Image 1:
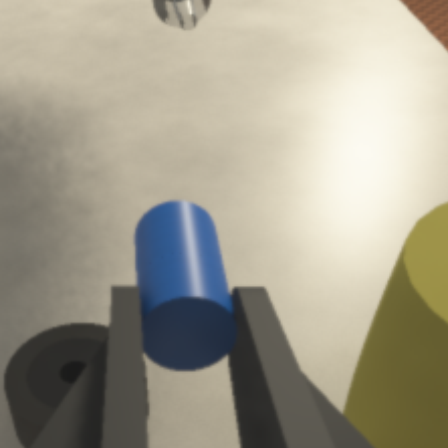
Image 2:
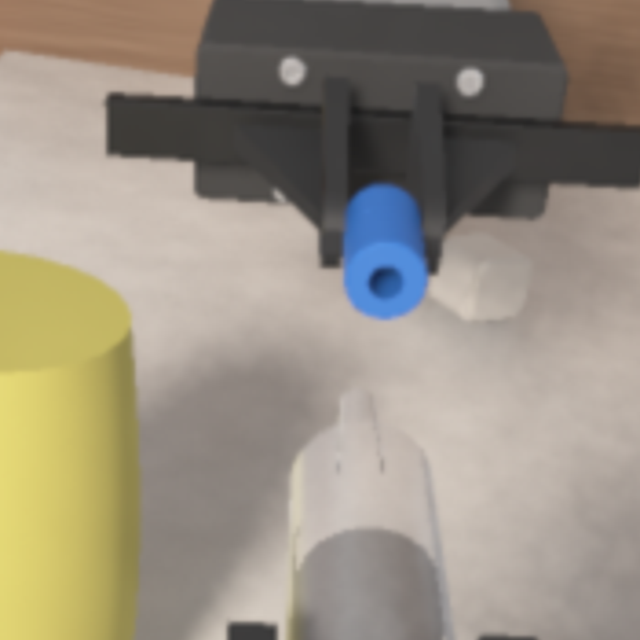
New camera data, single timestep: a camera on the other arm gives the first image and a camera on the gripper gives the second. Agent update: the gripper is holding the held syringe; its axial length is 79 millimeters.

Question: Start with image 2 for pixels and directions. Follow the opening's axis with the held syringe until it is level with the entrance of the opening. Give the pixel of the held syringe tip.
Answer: [352, 189]
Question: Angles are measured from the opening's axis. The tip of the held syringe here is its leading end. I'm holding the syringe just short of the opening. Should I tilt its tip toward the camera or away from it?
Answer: Toward the camera.
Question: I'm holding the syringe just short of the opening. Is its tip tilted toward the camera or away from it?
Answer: Away from the camera.
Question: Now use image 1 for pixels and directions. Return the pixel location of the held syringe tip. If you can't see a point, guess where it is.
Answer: [188, 22]
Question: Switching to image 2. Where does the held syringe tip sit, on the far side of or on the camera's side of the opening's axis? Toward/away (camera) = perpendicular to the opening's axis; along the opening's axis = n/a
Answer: camera's side
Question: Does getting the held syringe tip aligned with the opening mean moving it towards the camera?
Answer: no
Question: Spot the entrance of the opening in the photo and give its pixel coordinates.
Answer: [386, 282]
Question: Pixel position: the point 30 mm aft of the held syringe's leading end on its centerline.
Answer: [365, 564]
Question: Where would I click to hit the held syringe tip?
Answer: [357, 404]
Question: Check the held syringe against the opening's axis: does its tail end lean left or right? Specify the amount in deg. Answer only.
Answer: right, 1°
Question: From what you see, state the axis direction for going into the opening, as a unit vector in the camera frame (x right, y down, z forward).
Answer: [0.05, -0.57, 0.82]
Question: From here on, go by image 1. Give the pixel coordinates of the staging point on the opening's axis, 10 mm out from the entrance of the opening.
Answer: [171, 202]
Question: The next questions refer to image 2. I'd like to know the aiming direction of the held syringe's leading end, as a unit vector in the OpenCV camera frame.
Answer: [0.04, -0.54, 0.84]
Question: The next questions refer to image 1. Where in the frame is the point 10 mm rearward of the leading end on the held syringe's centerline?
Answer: [184, 7]
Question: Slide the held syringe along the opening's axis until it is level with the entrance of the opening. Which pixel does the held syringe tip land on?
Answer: [223, 151]
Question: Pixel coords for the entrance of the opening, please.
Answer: [175, 234]
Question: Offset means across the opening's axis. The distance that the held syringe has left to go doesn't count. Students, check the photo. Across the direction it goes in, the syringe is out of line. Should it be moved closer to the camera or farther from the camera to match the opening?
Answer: Farther
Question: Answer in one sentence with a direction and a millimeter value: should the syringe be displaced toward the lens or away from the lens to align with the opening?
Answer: It should be displaced 12 mm away from the lens.
